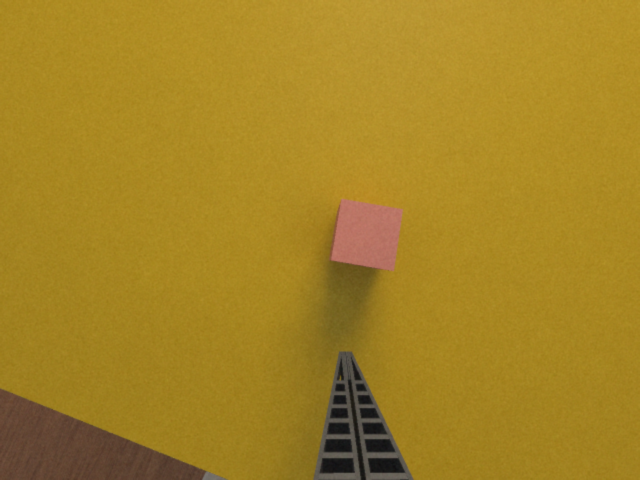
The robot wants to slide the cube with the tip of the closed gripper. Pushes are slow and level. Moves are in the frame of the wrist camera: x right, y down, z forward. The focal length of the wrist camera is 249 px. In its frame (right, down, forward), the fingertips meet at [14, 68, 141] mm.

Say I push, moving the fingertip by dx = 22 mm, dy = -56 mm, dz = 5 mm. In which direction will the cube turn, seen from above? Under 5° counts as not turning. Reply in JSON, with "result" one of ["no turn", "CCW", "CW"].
{"result": "CCW"}
